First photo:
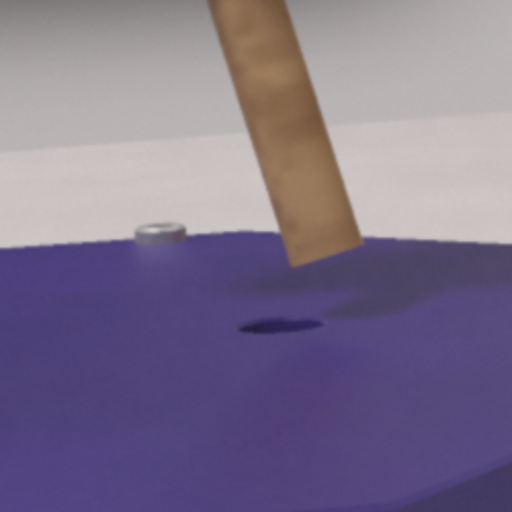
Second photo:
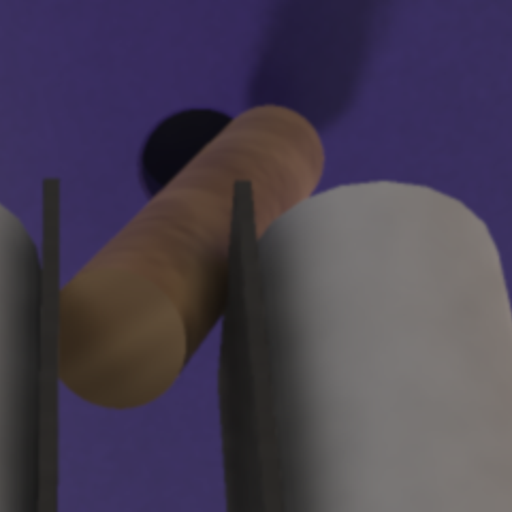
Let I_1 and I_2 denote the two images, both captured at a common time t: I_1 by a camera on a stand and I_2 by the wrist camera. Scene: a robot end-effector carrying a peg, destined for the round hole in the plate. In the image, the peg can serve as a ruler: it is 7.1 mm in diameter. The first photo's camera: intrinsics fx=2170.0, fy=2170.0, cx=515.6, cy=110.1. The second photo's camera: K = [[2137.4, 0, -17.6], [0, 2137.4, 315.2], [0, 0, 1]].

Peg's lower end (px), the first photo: (327, 255)
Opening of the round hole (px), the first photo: (281, 324)
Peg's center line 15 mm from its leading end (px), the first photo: (278, 103)
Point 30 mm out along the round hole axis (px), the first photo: (262, 3)
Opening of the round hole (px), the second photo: (199, 165)
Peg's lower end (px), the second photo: (270, 158)
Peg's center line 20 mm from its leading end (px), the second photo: (209, 228)
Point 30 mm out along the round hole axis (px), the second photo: (231, 323)
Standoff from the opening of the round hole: 0.6 cm
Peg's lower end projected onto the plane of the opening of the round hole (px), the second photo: (262, 132)
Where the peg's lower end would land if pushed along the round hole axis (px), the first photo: (331, 318)

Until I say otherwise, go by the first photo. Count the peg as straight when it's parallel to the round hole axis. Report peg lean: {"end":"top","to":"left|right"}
{"end":"top","to":"left"}

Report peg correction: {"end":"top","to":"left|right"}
{"end":"top","to":"right"}

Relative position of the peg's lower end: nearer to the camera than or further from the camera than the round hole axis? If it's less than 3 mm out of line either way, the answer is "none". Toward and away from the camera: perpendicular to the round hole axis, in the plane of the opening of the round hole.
none

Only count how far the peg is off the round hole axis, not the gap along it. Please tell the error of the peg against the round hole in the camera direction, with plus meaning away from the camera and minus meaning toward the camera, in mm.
+2 mm

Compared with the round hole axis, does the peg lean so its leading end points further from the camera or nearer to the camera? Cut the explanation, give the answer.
Nearer

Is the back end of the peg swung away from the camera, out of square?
Yes

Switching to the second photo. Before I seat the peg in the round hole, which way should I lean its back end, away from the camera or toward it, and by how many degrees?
Away from the camera, by 9 degrees.

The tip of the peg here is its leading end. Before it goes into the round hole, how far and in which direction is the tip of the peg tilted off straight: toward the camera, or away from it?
9° away from the camera
